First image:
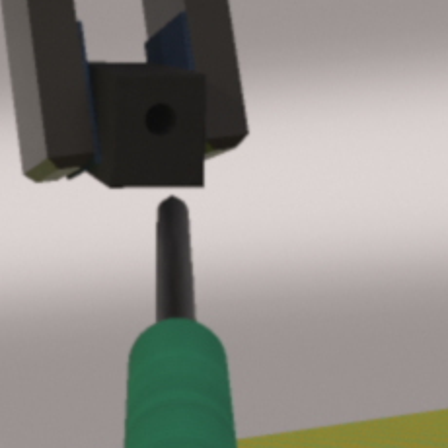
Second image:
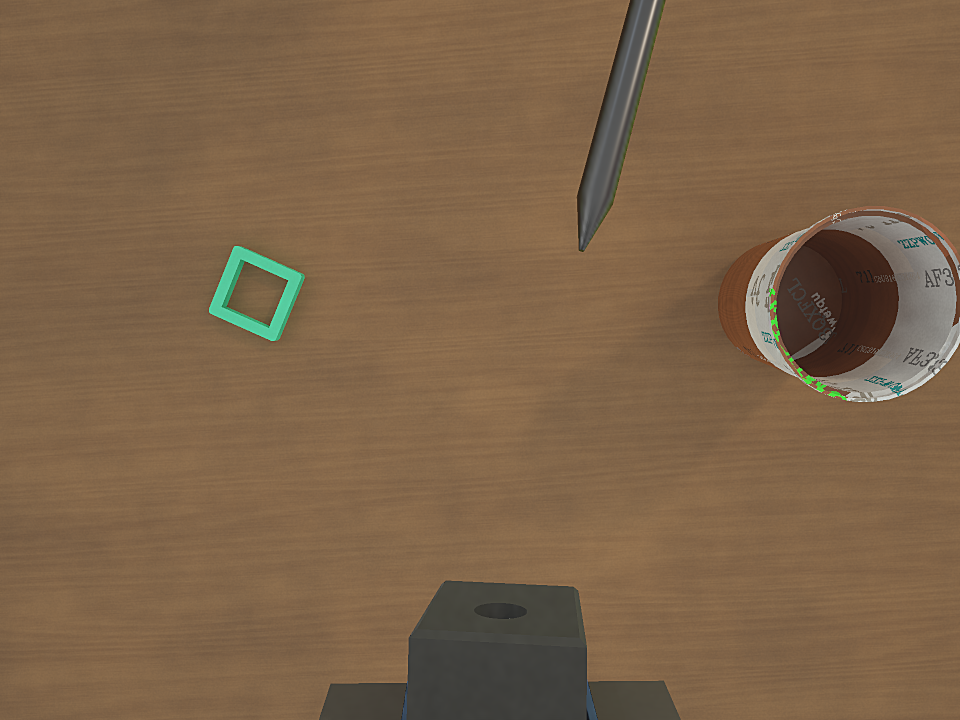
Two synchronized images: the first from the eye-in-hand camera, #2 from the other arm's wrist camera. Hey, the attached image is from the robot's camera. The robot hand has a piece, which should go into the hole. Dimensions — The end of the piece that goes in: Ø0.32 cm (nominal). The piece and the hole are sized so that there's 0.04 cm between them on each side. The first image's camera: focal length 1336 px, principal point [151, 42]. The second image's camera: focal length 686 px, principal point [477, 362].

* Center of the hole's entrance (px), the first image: [160, 119]
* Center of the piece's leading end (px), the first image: [172, 197]
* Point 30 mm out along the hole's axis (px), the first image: [234, 147]
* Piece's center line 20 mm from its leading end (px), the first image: [174, 271]
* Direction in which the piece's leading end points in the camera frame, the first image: [0.00, -0.20, 0.98]
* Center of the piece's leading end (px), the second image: [581, 250]
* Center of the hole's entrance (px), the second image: [500, 610]
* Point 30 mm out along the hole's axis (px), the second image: [507, 216]
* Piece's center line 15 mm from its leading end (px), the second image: [622, 97]
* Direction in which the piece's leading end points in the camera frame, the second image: [-0.27, 0.94, -0.21]
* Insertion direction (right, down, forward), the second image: [-0.02, 1.00, -0.06]
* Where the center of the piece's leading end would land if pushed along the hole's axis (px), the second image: [577, 595]
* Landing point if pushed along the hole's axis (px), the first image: [112, 162]
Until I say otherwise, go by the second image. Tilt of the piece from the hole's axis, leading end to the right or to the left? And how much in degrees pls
14° left
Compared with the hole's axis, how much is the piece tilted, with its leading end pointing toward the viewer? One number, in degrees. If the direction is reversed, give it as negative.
10
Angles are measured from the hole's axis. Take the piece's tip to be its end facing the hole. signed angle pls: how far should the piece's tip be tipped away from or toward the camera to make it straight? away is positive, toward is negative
+10°
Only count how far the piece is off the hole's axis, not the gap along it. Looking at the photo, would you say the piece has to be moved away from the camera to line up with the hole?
No
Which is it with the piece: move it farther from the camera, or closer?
Move it closer to the camera, 5.1 mm.
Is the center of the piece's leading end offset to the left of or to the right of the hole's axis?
Right
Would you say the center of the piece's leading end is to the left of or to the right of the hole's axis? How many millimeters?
6.0 mm right
